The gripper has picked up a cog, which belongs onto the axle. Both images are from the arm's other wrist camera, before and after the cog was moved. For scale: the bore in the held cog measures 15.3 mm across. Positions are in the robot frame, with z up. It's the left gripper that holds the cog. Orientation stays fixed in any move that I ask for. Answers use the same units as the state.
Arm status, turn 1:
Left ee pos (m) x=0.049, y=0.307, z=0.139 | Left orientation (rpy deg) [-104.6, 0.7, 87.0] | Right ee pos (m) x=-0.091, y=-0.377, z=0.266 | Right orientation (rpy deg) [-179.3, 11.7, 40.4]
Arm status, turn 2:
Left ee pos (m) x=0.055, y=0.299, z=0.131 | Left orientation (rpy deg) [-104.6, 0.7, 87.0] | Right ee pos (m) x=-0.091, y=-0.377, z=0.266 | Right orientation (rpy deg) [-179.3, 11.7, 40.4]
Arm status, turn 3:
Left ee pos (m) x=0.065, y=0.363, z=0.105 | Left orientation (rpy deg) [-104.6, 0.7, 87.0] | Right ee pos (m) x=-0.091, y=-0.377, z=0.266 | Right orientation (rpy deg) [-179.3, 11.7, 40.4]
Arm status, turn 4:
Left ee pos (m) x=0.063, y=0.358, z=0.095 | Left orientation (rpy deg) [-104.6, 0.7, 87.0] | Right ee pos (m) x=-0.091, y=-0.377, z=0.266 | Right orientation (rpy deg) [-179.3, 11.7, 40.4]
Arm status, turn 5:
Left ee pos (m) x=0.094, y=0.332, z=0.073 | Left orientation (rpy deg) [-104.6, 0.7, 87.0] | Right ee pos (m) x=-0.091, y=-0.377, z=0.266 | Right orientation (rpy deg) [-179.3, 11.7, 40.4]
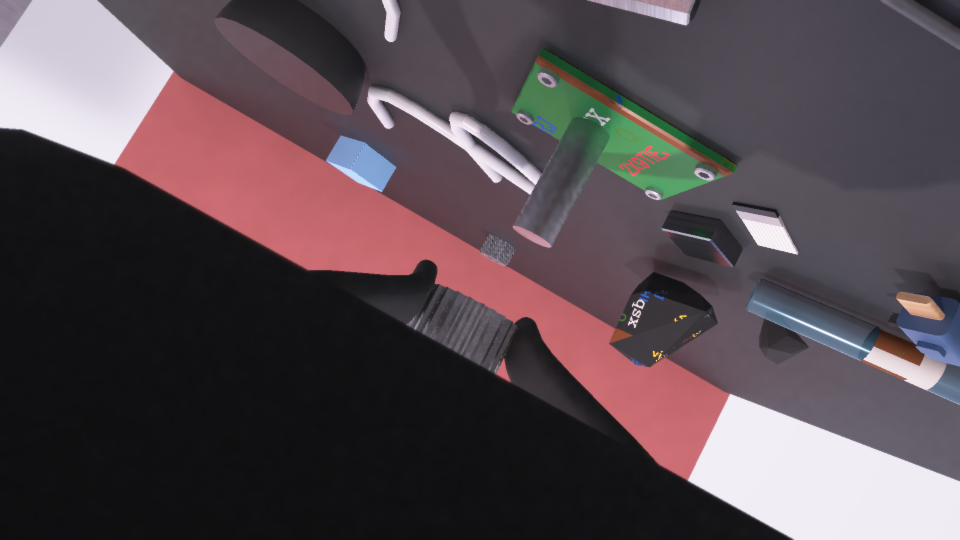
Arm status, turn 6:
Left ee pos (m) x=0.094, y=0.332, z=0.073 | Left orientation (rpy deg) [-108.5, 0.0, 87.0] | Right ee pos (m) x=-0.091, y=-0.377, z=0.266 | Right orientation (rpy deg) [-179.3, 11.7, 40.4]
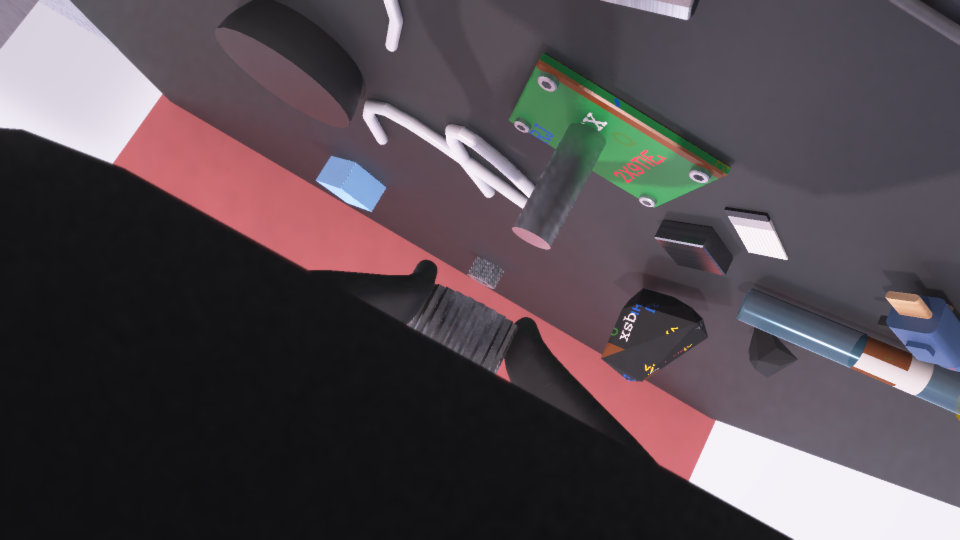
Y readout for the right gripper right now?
-0.377

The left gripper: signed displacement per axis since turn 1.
x=0.045, y=0.025, z=-0.066

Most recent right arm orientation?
[-179.3, 11.7, 40.4]
